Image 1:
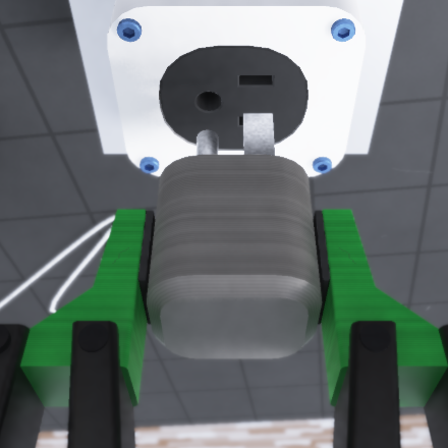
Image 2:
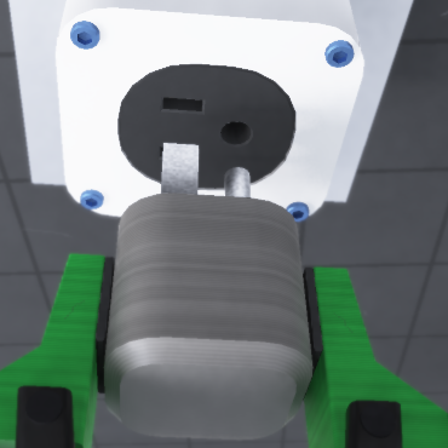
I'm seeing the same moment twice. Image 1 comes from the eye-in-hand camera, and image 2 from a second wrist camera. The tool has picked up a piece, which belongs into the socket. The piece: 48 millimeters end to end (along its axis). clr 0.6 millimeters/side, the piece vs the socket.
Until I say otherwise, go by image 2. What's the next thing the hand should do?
It's lined up and straight, so push it straight in.
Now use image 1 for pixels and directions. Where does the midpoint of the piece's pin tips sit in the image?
(234, 136)
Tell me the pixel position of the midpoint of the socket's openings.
(233, 102)
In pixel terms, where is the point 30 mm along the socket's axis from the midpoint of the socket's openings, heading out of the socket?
(233, 200)
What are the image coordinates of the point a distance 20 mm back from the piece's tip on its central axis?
(234, 205)
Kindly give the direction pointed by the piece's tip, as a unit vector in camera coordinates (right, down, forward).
[0.00, -0.74, 0.67]
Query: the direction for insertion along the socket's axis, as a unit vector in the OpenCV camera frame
[0.00, -0.74, 0.67]
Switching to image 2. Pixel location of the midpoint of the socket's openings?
(206, 132)
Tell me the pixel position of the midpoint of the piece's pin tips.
(206, 172)
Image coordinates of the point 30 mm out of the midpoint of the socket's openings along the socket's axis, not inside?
(206, 249)
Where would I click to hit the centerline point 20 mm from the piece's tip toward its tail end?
(205, 255)
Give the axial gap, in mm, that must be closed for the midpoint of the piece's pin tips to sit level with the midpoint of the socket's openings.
11.3 mm
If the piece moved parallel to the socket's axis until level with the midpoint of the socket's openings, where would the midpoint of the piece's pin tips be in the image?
(206, 132)
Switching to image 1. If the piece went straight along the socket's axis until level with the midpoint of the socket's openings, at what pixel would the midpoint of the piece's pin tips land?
(234, 102)
